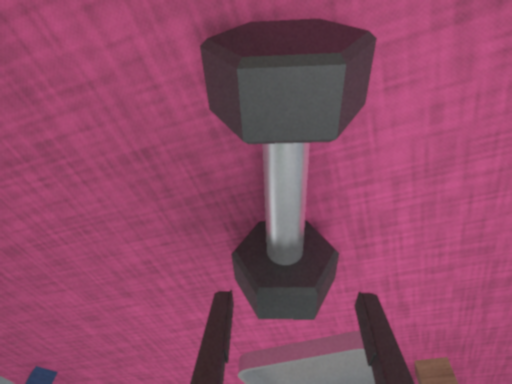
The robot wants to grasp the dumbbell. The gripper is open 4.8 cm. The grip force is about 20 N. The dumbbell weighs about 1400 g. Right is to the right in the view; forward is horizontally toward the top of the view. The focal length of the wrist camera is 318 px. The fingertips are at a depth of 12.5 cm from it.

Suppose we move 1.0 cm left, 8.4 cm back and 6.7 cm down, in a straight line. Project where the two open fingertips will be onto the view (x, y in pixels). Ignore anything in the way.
(232, 281) and (299, 281)

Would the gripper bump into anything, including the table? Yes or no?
Yes

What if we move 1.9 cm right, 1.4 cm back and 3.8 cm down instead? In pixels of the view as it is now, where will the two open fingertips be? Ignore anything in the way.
(278, 248) and (373, 249)

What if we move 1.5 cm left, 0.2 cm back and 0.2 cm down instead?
(196, 293) and (315, 295)

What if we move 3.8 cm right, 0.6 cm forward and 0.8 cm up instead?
(336, 310) and (472, 312)

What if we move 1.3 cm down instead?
(236, 269) and (349, 270)

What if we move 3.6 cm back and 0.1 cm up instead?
(236, 343) and (341, 345)

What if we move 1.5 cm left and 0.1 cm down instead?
(196, 294) and (318, 296)

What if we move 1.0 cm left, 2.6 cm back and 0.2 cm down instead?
(213, 324) and (320, 326)

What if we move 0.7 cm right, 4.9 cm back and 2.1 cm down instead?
(254, 314) and (343, 316)
